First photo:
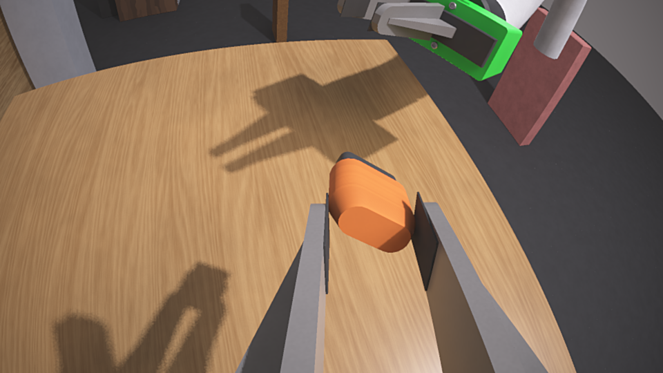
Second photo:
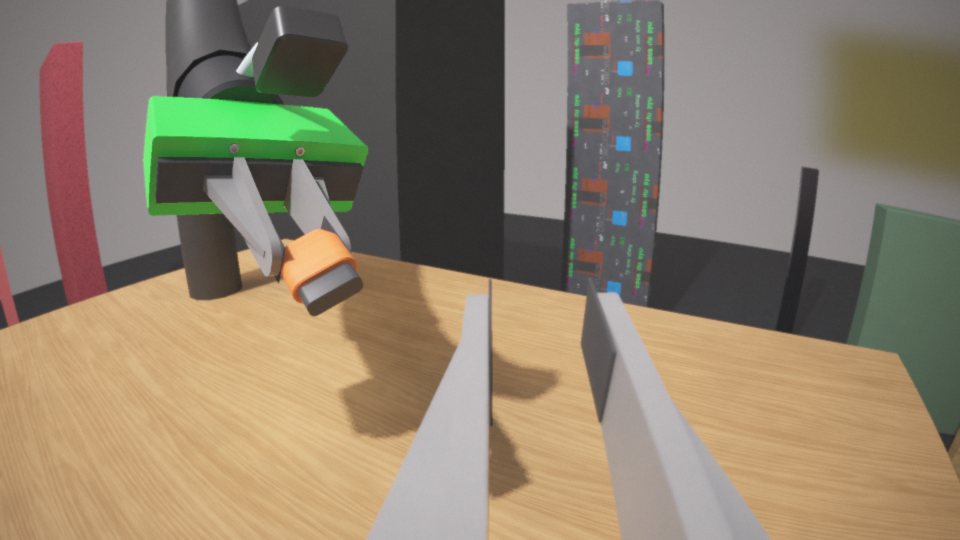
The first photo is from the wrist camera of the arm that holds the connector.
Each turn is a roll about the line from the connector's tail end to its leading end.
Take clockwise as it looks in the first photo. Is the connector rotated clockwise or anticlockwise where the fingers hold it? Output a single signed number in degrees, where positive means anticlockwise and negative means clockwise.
-31
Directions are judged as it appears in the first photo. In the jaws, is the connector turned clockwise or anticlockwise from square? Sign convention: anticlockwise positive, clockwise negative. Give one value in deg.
-31
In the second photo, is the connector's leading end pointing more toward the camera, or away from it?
toward
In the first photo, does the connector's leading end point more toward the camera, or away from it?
away
